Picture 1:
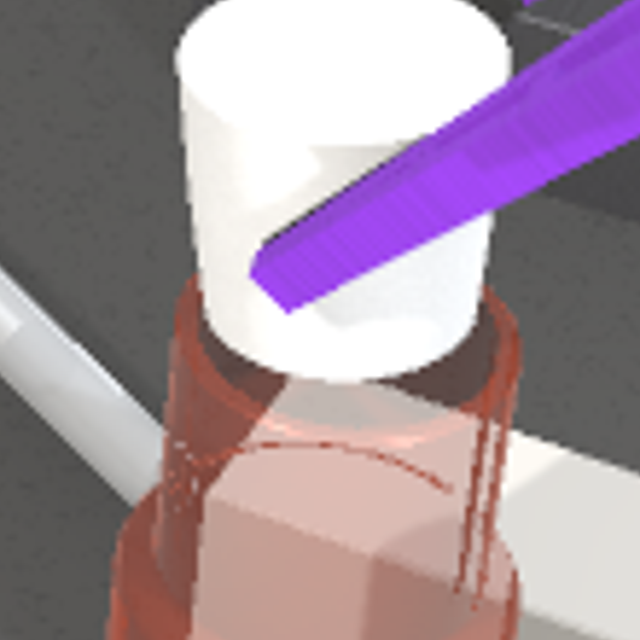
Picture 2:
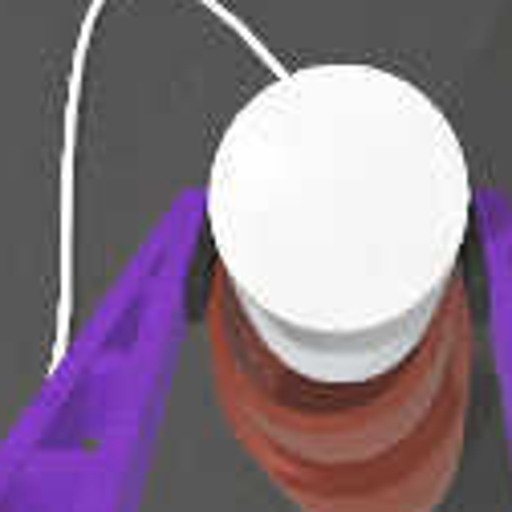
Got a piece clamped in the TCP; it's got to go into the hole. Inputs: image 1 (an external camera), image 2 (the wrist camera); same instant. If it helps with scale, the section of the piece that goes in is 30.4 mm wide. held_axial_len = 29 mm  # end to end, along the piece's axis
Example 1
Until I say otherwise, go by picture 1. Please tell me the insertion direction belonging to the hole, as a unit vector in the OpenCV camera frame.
[-0.04, 0.81, 0.59]
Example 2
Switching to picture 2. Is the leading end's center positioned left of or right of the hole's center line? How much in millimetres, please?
right, 2.3 mm
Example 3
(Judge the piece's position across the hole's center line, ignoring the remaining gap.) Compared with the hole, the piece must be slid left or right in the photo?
Left
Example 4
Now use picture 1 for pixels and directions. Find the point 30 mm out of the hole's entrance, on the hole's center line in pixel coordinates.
(379, 88)
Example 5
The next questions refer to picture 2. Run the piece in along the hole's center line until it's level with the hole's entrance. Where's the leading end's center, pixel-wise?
(343, 273)
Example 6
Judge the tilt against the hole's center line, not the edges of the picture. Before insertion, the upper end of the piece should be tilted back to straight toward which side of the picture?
Left
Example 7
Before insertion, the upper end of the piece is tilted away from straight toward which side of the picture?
Right
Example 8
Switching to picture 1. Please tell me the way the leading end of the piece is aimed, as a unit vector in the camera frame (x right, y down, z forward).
[0.04, 0.85, 0.53]
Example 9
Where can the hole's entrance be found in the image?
(348, 330)
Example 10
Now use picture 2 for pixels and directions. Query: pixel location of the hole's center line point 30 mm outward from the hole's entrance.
(308, 225)
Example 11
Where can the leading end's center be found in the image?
(342, 270)
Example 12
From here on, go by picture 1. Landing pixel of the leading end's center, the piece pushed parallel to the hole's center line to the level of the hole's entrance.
(338, 313)
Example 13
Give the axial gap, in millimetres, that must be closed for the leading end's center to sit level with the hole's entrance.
1.6 mm
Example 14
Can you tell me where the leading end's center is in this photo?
(340, 301)
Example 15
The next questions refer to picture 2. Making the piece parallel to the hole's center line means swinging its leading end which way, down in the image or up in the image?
up
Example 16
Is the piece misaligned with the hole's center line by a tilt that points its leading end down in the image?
yes
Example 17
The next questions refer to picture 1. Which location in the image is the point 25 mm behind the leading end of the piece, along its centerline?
(343, 90)
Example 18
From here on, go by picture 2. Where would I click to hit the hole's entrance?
(326, 285)
